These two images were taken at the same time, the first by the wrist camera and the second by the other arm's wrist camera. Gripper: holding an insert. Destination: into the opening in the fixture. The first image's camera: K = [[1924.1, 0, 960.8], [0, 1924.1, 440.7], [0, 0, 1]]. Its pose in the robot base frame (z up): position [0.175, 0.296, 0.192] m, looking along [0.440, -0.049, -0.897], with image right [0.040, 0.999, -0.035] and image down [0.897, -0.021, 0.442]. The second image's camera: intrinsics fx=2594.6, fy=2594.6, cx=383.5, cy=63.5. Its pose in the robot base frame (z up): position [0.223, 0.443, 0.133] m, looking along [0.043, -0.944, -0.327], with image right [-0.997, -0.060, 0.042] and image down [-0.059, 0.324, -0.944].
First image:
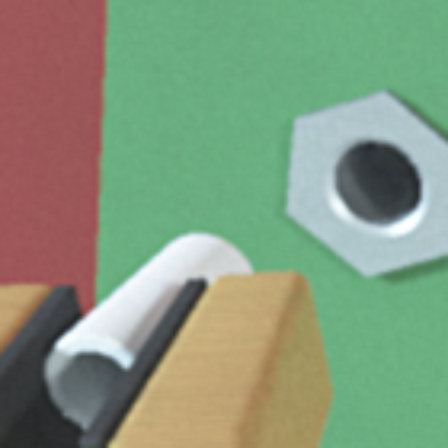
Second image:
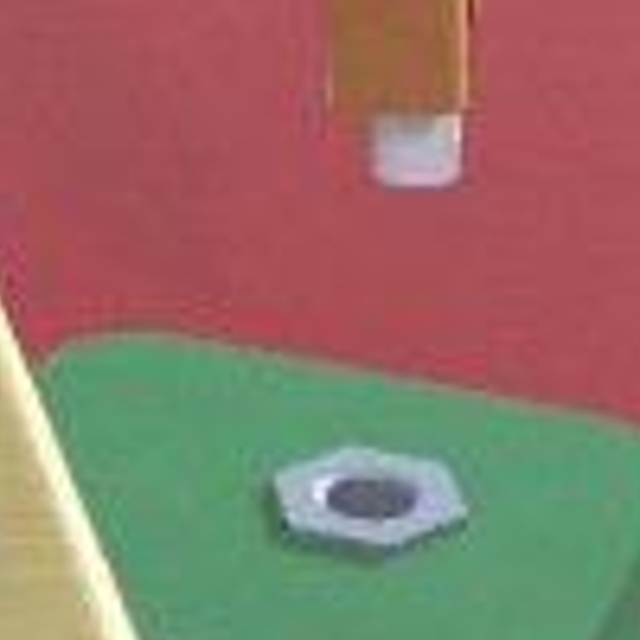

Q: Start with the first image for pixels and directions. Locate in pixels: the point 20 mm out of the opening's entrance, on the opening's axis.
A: (304, 262)
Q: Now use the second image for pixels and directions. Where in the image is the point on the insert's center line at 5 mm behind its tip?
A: (417, 117)
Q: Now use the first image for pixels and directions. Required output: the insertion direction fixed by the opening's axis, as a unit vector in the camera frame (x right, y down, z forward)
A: [0.04, -0.44, 0.90]
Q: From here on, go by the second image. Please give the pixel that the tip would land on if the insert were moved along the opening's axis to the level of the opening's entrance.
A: (399, 475)
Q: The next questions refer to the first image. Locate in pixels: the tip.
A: (207, 279)
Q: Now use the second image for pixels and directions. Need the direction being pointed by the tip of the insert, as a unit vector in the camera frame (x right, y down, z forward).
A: [-0.04, 0.94, 0.33]
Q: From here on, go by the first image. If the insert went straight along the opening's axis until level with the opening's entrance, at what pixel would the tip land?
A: (331, 161)
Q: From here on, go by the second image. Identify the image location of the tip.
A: (414, 170)
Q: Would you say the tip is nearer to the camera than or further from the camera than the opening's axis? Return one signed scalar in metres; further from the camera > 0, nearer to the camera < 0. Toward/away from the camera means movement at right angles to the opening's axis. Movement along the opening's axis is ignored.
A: 0.0037
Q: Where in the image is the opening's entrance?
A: (369, 493)
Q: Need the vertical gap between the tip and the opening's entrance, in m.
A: 0.0304 m
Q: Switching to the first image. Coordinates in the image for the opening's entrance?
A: (376, 186)
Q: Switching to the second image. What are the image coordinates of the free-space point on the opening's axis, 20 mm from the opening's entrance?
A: (378, 293)
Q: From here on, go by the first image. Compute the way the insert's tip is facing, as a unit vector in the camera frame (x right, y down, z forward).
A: [0.04, -0.44, 0.90]
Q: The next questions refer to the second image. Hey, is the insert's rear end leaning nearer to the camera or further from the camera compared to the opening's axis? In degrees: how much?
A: 0°
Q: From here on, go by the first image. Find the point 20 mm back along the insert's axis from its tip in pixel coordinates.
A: (99, 382)
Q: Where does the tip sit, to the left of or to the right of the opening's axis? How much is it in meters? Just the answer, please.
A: left, 0.0039 m
